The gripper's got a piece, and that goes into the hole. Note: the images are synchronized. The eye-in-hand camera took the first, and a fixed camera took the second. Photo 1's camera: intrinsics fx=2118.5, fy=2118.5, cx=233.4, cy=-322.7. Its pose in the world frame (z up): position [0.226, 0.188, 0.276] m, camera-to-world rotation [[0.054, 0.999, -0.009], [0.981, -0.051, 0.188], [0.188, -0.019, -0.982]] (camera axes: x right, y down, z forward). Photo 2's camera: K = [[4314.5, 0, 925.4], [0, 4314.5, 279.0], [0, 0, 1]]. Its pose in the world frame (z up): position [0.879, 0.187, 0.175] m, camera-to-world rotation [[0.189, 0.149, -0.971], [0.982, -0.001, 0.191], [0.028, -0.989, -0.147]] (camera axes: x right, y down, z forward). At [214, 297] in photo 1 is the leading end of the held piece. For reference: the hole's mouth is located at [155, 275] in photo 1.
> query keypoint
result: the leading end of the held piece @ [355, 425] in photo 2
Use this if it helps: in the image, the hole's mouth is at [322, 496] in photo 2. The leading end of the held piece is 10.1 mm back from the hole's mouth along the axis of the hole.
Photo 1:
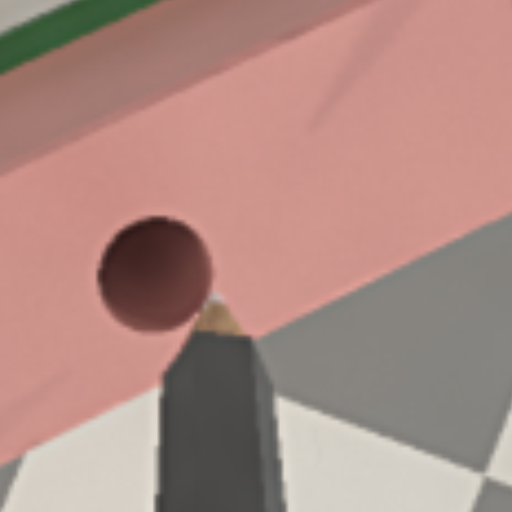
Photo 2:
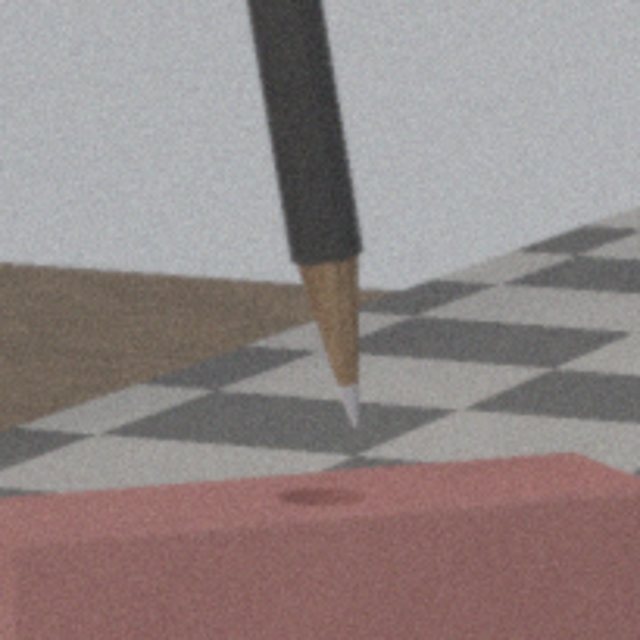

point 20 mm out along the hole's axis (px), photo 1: [187, 329]
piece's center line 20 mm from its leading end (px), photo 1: [216, 366]
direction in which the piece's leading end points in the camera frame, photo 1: [-0.02, -0.02, 1.00]
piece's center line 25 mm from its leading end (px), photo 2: [326, 250]
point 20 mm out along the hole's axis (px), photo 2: [323, 354]
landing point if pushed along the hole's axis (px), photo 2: [355, 496]
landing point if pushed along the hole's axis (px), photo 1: [197, 271]

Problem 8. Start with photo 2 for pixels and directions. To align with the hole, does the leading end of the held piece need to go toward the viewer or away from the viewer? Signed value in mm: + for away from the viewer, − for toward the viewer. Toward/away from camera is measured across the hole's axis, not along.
-0.1

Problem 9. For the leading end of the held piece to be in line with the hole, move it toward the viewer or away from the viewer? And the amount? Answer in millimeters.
0.1 mm toward

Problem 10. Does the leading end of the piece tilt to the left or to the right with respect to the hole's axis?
right

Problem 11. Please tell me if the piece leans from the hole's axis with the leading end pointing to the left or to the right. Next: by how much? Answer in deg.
10° right

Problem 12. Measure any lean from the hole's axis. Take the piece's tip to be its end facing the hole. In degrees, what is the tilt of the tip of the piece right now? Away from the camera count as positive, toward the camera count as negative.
+2°

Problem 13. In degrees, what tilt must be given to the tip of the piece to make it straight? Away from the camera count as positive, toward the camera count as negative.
-2°

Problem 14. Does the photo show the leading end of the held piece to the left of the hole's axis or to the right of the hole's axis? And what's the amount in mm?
4.5 mm right

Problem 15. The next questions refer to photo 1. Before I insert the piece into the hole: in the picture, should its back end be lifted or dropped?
Lifted

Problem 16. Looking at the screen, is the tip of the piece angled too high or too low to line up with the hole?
Too high

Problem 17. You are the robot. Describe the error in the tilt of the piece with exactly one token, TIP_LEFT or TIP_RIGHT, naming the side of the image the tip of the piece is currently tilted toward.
TIP_RIGHT

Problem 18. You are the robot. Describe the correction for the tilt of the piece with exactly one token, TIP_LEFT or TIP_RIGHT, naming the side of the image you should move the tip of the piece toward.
TIP_LEFT
